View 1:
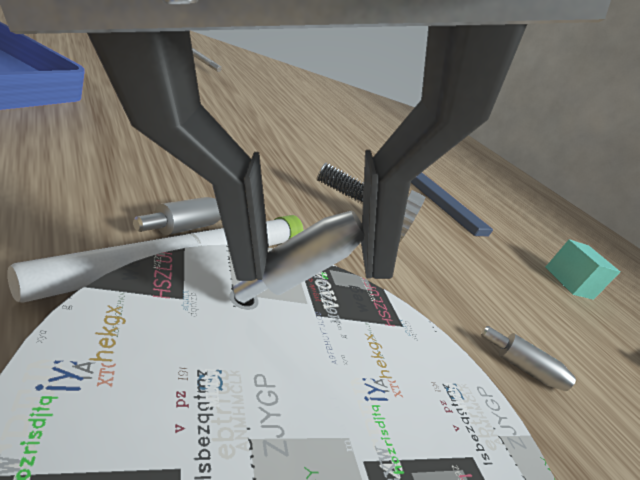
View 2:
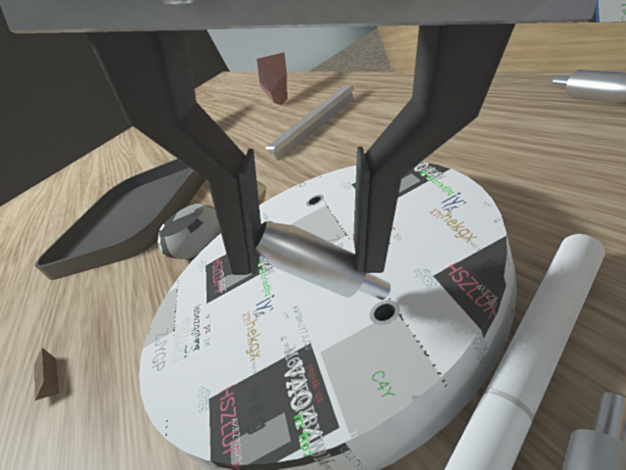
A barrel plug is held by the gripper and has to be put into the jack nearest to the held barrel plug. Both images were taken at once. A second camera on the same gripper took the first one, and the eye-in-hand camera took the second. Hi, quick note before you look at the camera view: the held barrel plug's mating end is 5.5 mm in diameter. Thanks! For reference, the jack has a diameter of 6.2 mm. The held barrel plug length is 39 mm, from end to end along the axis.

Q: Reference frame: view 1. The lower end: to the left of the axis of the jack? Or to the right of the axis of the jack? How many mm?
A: left, 2.1 mm
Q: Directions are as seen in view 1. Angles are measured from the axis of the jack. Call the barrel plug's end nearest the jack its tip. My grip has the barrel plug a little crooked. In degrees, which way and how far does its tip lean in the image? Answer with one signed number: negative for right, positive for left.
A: 33°
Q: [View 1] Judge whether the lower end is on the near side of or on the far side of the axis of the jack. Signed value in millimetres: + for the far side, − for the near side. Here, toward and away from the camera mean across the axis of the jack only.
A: -3.7
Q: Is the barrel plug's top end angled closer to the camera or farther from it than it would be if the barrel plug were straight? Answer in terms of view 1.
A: It's angled farther from the camera.
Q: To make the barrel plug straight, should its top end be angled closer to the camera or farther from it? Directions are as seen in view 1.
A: It should be angled closer to the camera.
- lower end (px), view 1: (237,294)
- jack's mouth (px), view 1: (244,299)
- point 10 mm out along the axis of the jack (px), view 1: (255,272)
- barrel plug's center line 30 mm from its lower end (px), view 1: (329,240)
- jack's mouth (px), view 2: (384,312)
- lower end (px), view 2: (386,291)
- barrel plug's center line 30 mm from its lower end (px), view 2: (291,249)
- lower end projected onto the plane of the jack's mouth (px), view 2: (390,300)
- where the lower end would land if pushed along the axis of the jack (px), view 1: (233,304)
